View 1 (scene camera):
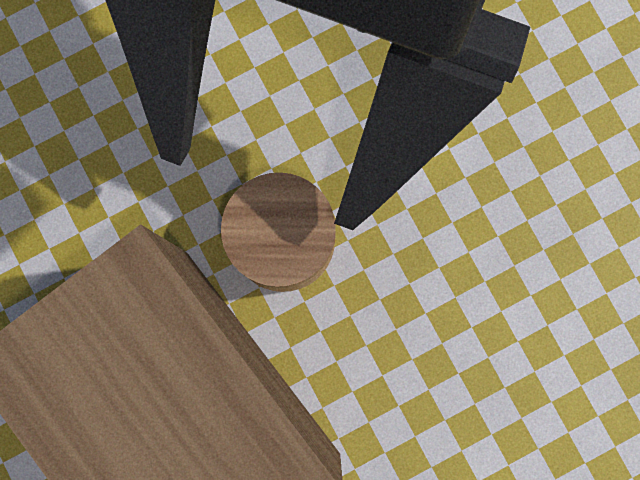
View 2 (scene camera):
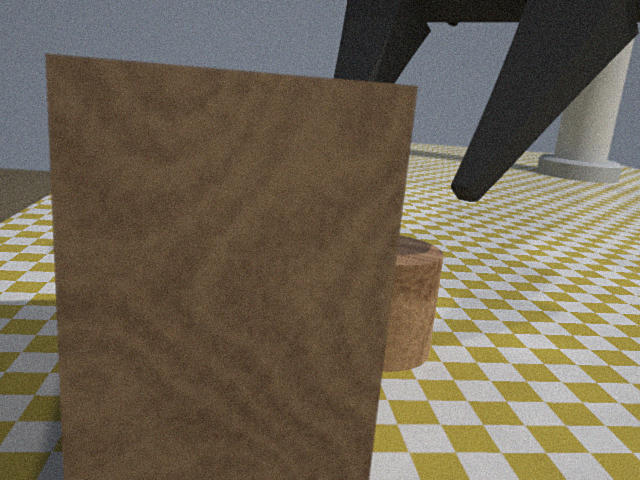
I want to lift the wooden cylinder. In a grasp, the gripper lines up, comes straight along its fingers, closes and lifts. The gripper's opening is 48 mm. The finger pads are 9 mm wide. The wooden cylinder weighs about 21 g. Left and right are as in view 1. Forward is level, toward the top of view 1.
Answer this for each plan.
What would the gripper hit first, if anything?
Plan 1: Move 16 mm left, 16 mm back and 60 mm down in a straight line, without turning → The wooden cylinder
